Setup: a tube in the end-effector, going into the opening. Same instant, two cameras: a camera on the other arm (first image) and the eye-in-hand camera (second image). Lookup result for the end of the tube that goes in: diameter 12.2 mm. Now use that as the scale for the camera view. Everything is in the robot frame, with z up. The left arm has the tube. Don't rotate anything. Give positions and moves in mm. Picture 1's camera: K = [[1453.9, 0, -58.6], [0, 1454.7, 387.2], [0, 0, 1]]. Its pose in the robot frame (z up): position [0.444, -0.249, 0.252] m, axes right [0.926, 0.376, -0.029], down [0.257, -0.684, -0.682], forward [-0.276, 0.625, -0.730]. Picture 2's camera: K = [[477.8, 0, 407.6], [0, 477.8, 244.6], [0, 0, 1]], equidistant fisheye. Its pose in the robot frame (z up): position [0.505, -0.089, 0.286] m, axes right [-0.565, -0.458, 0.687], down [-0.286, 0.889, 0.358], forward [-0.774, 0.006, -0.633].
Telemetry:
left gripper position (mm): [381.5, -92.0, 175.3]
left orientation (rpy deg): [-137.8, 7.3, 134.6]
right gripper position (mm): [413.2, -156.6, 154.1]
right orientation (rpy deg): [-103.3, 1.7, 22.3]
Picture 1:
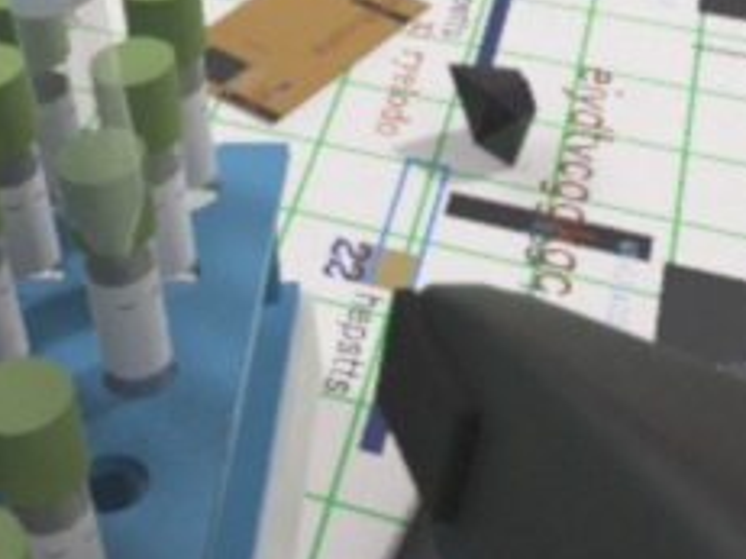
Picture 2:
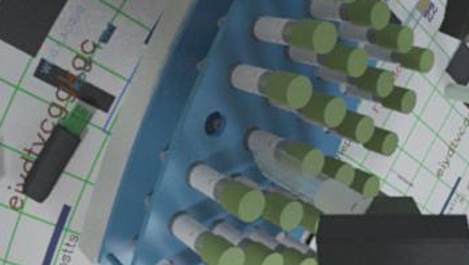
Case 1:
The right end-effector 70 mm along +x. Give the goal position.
[483.2, -156.6, 154.1]
